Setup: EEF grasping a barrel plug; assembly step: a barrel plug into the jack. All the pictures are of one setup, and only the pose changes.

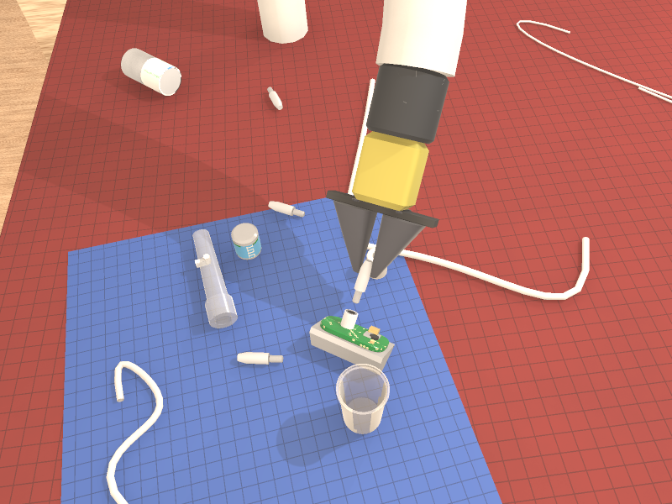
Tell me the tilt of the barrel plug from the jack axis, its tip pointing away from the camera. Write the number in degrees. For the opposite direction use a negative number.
+1
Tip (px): [355, 302]
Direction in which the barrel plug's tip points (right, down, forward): [-0.29, 0.92, 0.27]

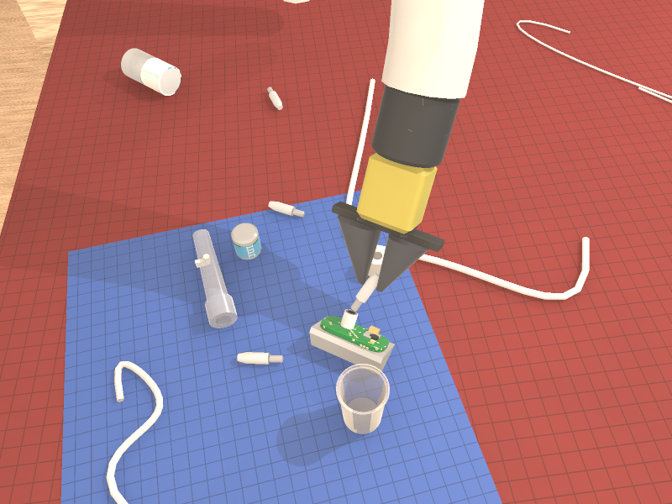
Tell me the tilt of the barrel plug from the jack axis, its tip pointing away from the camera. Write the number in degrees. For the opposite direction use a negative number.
+5
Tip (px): [353, 309]
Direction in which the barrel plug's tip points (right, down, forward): [-0.52, 0.79, 0.32]

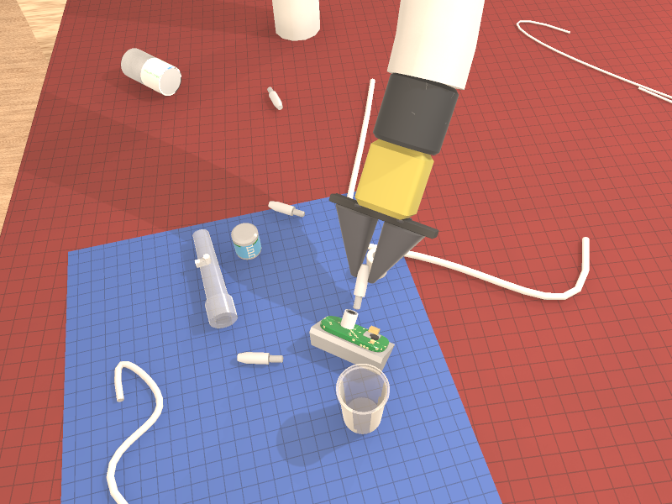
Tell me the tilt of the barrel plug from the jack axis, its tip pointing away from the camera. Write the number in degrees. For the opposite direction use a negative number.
-7
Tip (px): [356, 308]
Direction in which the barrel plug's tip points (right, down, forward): [-0.19, 0.97, 0.11]

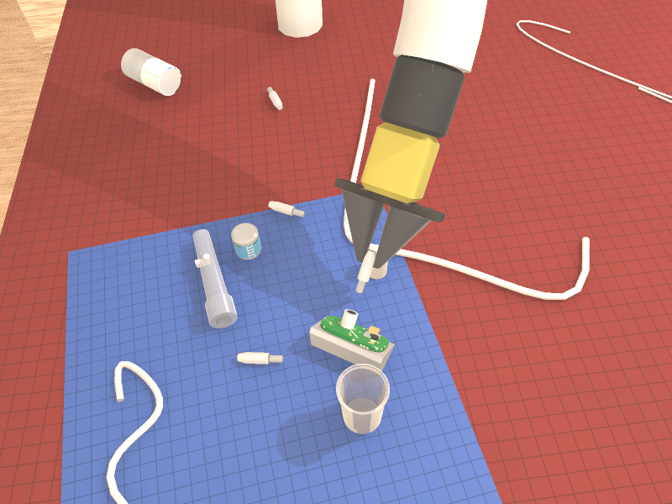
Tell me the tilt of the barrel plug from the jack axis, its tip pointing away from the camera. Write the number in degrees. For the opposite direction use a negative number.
+3
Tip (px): [358, 292]
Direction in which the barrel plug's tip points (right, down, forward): [-0.29, 0.91, 0.30]

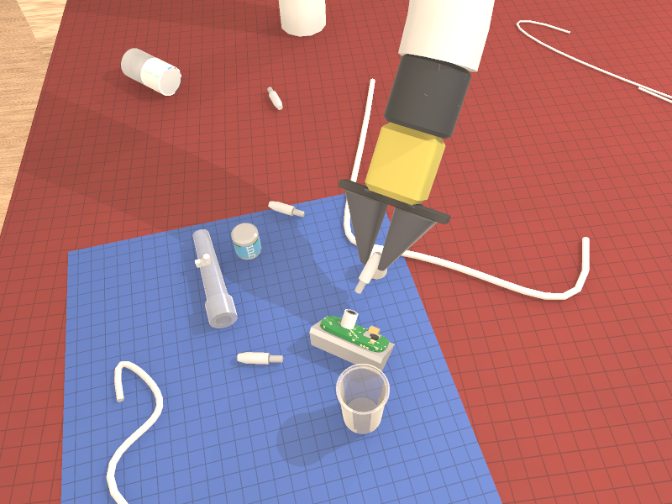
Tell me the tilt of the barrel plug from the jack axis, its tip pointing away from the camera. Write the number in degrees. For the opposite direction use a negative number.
+2
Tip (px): [357, 292]
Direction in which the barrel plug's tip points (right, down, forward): [-0.44, 0.85, 0.29]
